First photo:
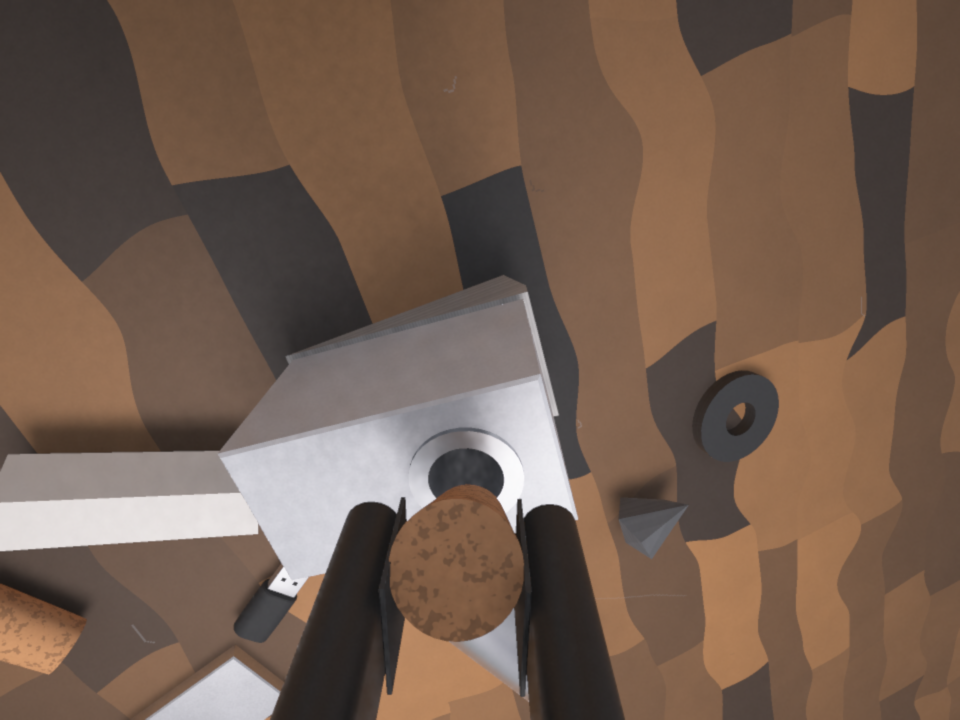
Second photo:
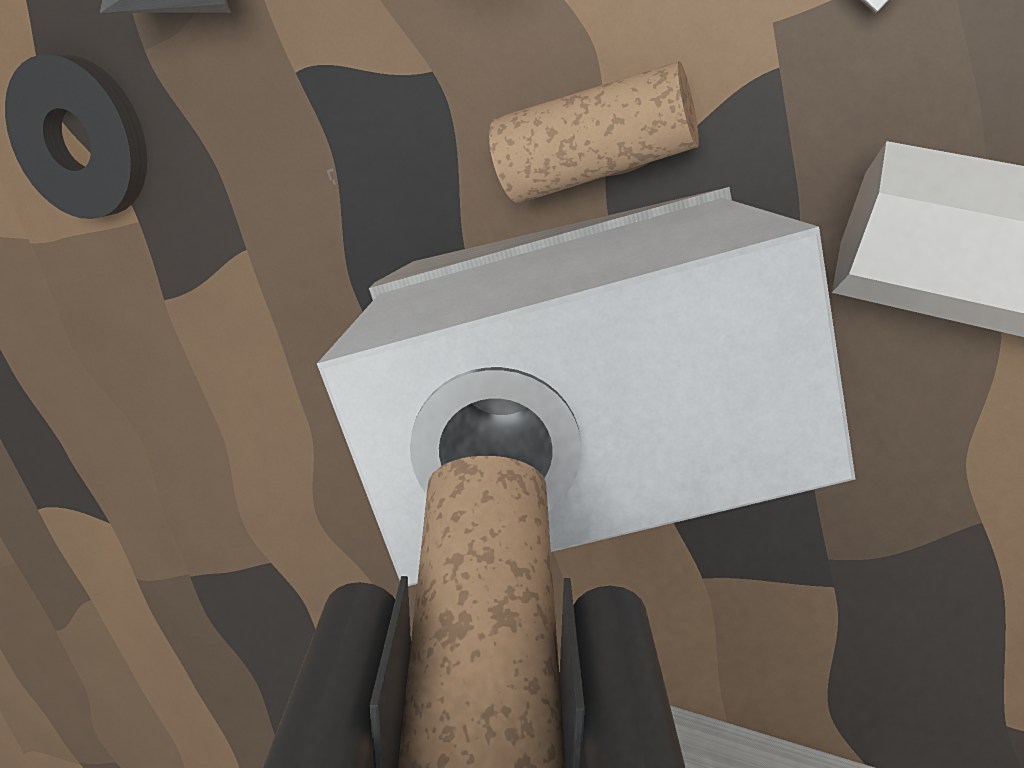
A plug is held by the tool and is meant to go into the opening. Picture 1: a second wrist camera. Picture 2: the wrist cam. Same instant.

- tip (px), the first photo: (467, 524)
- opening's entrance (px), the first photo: (466, 480)
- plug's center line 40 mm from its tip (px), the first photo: (457, 562)
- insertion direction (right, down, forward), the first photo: [0.01, -0.41, 0.91]
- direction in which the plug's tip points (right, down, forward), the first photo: [0.02, 0.16, 0.99]
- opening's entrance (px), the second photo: (495, 452)
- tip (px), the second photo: (487, 487)
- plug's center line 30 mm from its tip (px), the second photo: (483, 684)
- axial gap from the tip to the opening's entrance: 15.8 mm
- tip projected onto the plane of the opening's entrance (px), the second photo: (490, 447)
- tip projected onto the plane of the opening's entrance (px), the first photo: (469, 483)
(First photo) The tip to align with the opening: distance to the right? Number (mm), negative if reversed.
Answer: -0.9
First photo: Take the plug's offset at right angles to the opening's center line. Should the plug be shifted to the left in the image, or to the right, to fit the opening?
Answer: It should be shifted to the left.
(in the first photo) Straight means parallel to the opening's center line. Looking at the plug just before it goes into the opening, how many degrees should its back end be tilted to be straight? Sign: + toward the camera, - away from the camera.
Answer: -34°
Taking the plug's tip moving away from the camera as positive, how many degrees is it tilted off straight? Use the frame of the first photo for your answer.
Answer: 34°
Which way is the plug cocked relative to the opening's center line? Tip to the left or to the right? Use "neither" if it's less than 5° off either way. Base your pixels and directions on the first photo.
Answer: neither
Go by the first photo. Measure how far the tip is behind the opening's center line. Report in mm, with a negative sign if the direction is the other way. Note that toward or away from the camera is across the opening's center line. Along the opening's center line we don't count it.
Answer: 0.9
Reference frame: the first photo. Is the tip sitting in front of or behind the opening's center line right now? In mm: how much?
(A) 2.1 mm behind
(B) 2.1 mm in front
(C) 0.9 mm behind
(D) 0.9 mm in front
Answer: C
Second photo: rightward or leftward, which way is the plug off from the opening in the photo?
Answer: leftward
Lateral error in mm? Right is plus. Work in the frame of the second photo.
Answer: -0.9 mm
